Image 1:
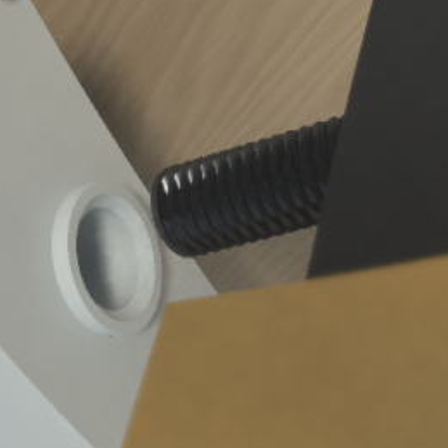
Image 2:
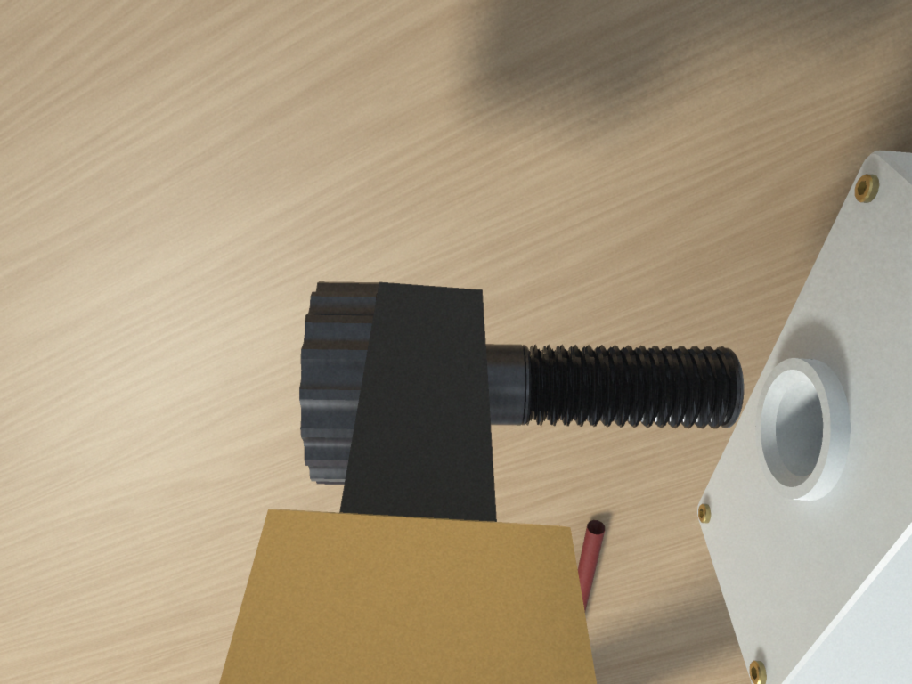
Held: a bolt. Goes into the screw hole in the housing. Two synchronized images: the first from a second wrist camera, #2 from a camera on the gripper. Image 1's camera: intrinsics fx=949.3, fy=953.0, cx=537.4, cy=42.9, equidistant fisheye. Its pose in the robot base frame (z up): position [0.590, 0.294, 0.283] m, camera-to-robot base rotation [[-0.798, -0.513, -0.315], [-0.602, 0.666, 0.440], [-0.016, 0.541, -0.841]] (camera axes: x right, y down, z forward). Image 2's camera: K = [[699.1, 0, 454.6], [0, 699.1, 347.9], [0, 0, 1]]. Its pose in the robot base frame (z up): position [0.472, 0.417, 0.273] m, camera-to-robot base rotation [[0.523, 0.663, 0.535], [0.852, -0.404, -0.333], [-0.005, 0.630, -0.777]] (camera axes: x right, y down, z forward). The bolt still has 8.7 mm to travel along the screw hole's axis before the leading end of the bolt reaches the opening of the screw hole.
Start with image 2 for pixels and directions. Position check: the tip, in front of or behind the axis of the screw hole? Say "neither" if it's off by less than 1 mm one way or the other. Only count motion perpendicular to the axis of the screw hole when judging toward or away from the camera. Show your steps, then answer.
Image 2: tip at (728, 387), screw hole at (789, 427)
Image 1: tip at (177, 213), screw hole at (117, 257)
Let g be the gap along the axis, d the offset away from image 2's camera, and s the offset downward in image 2
s ≈ -6.7 mm
In image 2 it looks 10.7 mm out along the axis: 0.88 g + 0.48 d + 0.01 s = 10.7
In image 1 it looks -5.5 mm across the axis (down is positive): -0.99 d - 0.15 s = -5.5
Solving: g = 8.7 mm, d = 6.6 mm
Final answer: behind

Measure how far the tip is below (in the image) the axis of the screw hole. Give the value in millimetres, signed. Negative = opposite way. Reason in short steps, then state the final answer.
Tip at (728, 387), screw hole at (789, 427)
Gap along the axis ≈ 8.7 mm
Pushed straight in, it lands at (772, 390)
Its miss has a component of 35.7 px toward the top of the picture
Scale that way ≈ 5.35 px/mm
Offset = 35.7 / 5.35 = 6.7 mm
Final answer: -6.7

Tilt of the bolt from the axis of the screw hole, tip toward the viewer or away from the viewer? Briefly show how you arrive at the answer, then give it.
If it were straight, the bolt would be seen about 66° from end-on
It's seen about 68° from end-on
Its back end leans 68 - 66 = 2° away from the viewer, so its tip points toward the viewer
Final answer: toward

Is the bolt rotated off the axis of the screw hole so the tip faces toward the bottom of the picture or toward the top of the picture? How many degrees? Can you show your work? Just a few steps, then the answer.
Tip at (728, 387)
50 mm back along its center line: (467, 384)
If it were straight, that would be at (468, 369)
The difference has a component of 14.3 px toward the bottom of the picture
At about 5.27 px/mm, that's 14.3 / 5.27 = 2.7 mm
Its back end leans asin(2.7 / 50) = 3° that way, so its tip points toward the top of the picture
Final answer: up, 3 degrees
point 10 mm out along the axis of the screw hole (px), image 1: (165, 248)
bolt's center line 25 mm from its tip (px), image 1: (302, 178)
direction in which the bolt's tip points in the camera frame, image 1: [-0.94, 0.29, 0.20]
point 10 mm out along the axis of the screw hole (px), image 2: (735, 424)
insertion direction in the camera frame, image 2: [1.00, 0.07, 0.05]
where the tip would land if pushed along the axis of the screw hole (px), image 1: (136, 220)
